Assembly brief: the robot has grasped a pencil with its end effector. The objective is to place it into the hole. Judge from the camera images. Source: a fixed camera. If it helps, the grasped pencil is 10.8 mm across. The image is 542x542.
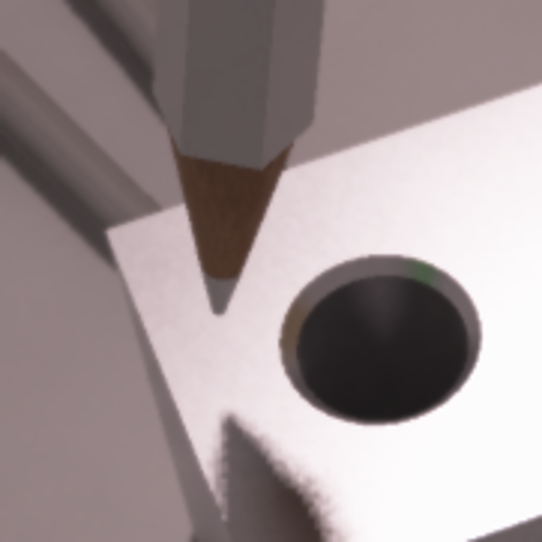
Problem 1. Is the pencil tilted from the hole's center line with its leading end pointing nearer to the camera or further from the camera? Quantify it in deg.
1 deg nearer

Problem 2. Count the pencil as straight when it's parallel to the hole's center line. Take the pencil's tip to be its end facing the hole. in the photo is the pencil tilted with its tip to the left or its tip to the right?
left

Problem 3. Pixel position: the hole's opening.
[381, 339]

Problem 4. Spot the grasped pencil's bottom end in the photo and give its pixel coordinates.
[218, 309]

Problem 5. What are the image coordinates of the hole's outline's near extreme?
[398, 410]

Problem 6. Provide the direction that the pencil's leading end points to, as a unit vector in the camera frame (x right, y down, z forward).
[-0.21, 0.50, 0.84]

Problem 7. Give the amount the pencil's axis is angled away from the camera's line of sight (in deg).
36

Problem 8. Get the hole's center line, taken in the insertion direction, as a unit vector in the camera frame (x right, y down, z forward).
[-0.04, 0.44, 0.89]

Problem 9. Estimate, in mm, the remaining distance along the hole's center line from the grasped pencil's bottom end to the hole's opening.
8 mm

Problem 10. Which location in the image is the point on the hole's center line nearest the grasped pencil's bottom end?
[369, 278]

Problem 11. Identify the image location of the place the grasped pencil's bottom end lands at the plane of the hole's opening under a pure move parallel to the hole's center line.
[234, 370]
